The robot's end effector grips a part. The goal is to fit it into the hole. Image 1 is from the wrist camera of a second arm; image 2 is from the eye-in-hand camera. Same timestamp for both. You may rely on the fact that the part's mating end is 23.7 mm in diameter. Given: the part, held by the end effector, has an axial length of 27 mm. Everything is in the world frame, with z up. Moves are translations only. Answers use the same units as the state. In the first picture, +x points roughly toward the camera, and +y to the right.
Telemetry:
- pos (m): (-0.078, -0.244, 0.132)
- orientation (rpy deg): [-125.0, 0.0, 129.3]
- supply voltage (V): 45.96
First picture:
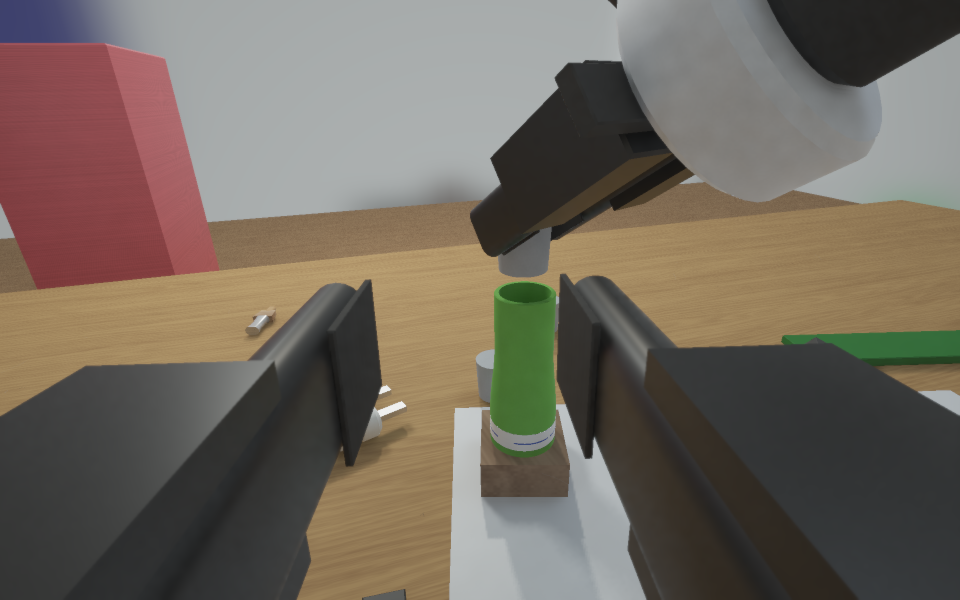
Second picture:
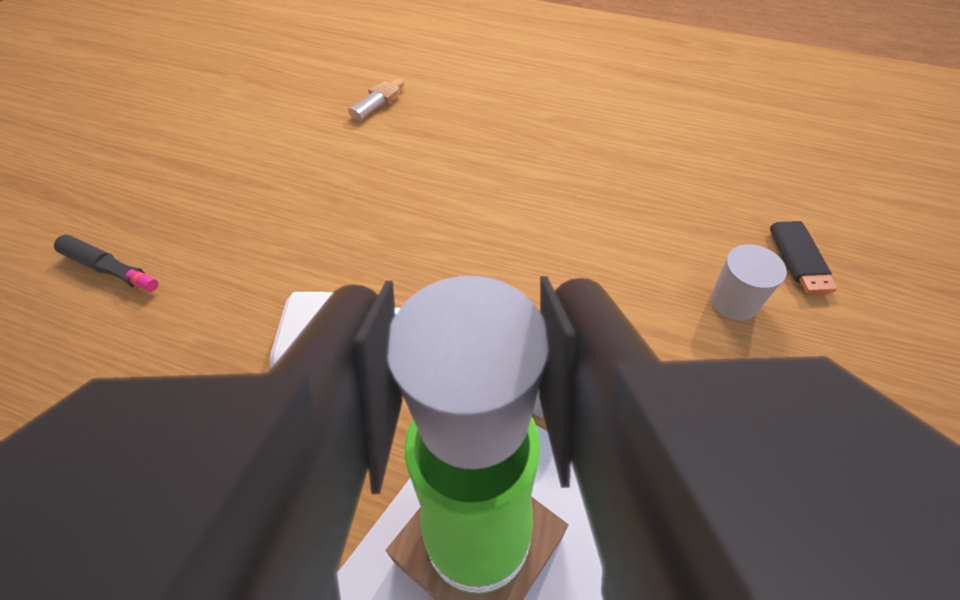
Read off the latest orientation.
[-125.0, 0.0, 129.3]

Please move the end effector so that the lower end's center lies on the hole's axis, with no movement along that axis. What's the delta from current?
(0.002, 0.001, 0.000)
